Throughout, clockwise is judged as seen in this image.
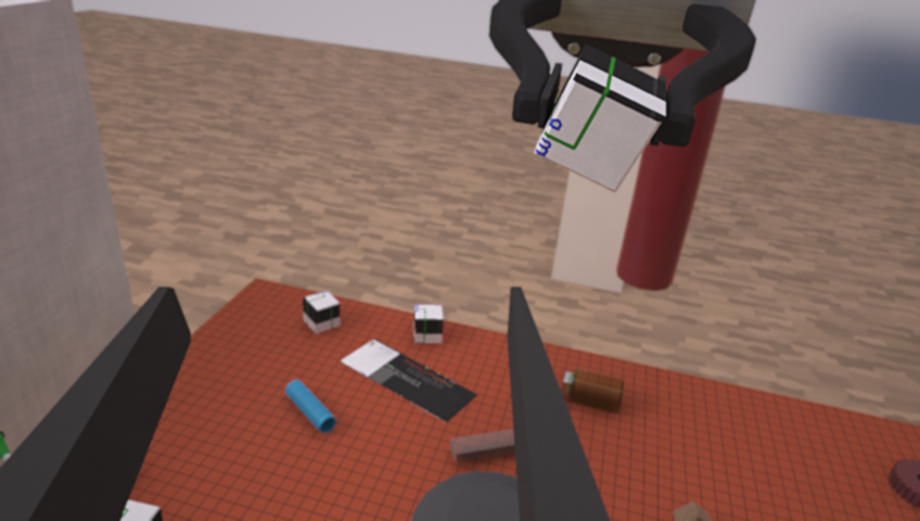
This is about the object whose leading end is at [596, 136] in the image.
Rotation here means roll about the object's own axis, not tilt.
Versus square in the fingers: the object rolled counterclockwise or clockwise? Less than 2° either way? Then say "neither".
Clockwise
